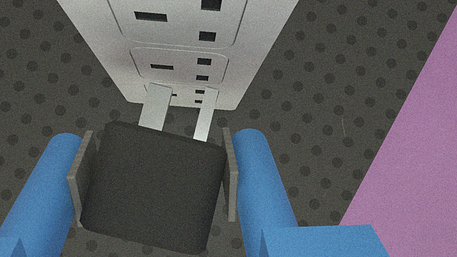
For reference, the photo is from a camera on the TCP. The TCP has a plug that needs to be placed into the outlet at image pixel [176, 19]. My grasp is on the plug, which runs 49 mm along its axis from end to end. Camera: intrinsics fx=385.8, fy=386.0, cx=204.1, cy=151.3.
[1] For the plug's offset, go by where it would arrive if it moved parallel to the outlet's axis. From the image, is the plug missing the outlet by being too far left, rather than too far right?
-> No

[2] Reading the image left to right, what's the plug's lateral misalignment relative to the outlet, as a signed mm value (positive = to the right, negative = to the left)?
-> +3.8 mm

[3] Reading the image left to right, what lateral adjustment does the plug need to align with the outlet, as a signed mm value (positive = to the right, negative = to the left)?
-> -3.8 mm

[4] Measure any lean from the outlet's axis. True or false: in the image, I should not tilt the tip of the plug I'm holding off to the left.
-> False

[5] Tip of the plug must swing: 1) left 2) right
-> 1

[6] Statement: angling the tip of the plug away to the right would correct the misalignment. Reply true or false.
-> false

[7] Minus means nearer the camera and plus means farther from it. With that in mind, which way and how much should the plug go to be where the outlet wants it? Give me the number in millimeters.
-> -19.8 mm

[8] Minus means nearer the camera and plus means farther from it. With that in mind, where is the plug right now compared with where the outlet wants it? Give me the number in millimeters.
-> +19.8 mm
